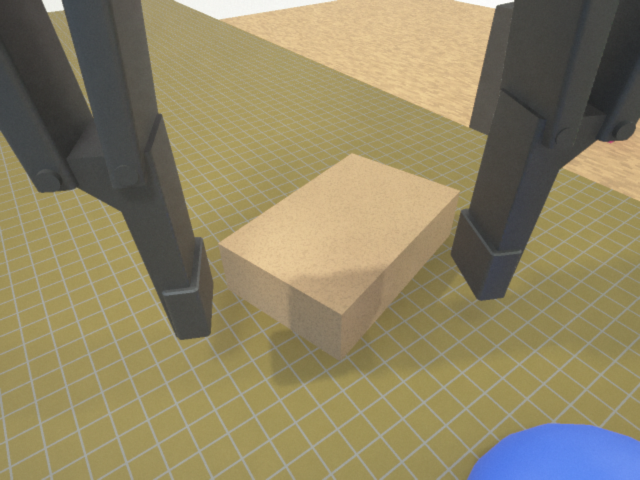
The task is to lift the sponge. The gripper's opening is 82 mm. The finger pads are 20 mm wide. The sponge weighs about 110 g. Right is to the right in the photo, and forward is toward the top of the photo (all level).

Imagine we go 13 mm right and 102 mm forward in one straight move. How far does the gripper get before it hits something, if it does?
All the way
